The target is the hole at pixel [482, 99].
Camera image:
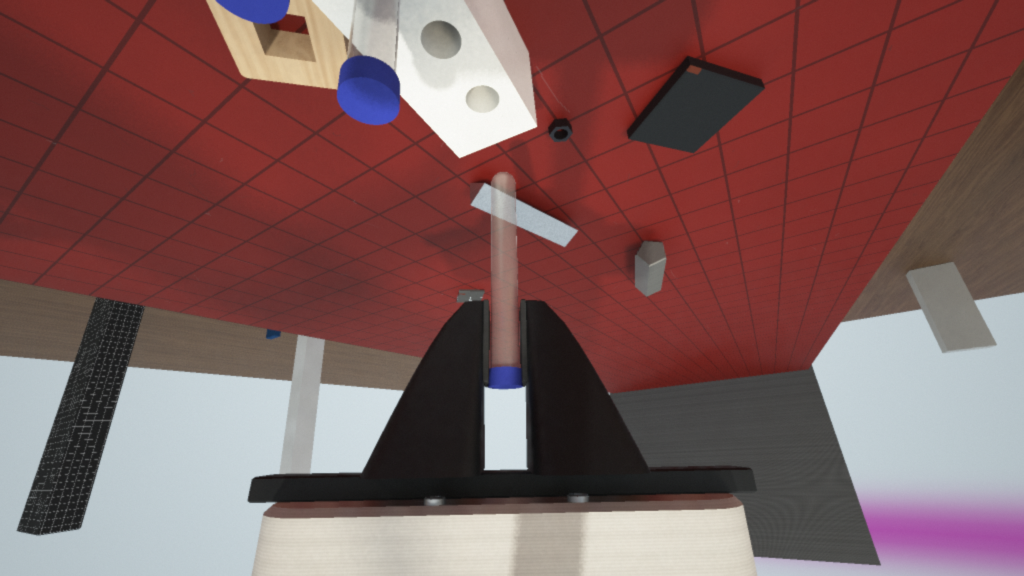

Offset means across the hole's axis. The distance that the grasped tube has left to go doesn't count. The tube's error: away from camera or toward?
Away from the camera.

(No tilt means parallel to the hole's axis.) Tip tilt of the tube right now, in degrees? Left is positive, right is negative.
-3°

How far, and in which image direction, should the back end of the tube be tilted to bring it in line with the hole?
3° to the right

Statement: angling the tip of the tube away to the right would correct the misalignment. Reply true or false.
false

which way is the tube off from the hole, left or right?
right

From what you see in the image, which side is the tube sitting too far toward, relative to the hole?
The right

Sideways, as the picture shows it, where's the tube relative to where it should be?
Too far right
